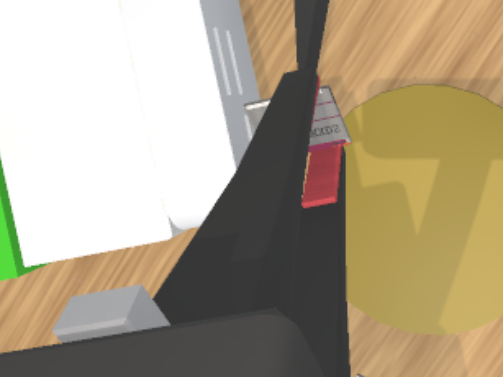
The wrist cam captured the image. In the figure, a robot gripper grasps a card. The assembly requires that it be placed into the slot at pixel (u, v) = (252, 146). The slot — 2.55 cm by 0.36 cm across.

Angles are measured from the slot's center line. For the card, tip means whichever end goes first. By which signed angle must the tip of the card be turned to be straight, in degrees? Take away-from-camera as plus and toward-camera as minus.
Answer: -5.9°
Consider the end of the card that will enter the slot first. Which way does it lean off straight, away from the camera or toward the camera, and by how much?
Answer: Away from the camera, 5.9°
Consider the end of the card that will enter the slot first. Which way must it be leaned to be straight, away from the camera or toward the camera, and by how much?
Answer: Toward the camera, 5.9°
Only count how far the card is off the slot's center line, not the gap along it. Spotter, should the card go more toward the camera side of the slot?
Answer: No
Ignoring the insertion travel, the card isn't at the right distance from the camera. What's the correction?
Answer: Move it farther from the camera.
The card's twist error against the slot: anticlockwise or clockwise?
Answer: The twist error is anticlockwise.
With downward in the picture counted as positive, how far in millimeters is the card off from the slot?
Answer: -4.8 mm
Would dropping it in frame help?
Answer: Yes
